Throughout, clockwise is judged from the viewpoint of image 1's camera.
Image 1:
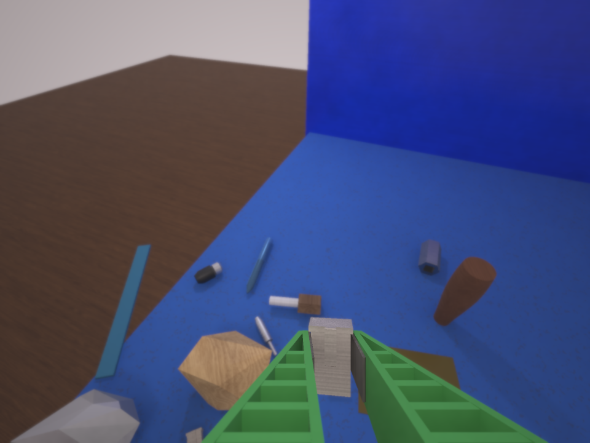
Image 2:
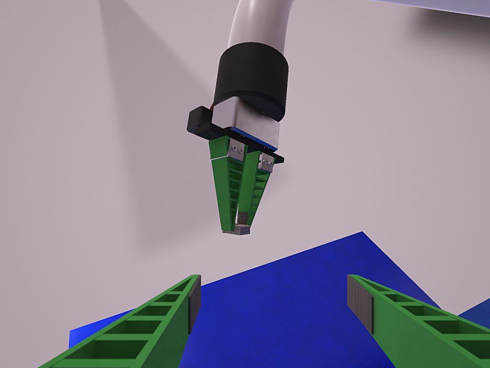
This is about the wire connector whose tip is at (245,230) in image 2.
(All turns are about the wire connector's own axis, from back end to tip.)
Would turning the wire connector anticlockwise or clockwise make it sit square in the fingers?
anticlockwise
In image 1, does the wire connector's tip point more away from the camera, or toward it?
away
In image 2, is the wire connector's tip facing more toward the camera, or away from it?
toward
